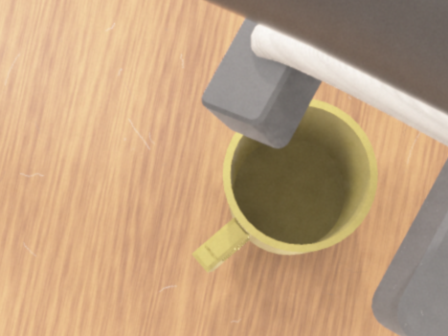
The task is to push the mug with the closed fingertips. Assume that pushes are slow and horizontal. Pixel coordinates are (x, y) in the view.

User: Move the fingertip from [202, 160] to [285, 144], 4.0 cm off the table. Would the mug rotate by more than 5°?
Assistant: Yes.
